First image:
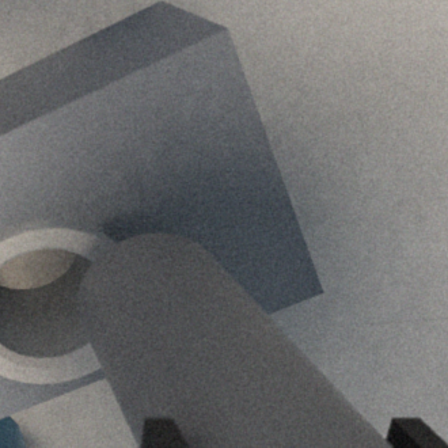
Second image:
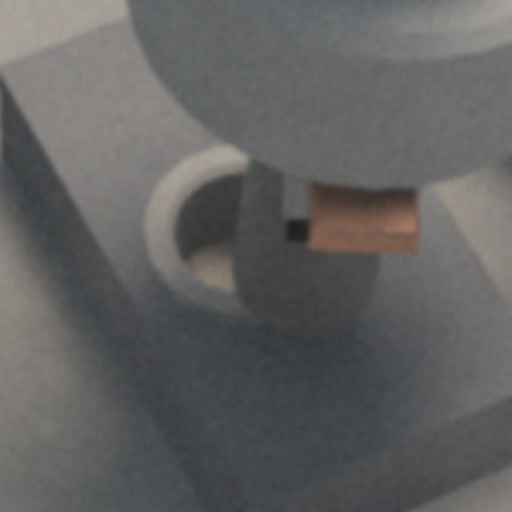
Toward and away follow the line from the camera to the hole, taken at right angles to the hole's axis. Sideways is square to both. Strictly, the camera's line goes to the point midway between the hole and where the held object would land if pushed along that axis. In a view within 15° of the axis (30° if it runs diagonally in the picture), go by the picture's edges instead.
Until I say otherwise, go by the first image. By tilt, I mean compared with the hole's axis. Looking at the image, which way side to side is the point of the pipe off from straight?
Left

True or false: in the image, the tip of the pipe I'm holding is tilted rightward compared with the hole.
False

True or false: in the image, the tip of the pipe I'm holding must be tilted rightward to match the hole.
True

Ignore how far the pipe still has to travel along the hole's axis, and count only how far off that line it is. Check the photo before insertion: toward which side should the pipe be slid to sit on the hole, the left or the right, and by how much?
The left, 18.2 mm

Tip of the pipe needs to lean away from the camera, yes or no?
No

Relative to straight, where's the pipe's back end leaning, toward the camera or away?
It's leaning toward the camera.

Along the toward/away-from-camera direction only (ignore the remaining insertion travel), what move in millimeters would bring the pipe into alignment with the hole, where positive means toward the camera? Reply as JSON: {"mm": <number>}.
{"mm": -2.4}

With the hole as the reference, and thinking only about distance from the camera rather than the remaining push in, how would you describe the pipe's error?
Closer to the camera than the target
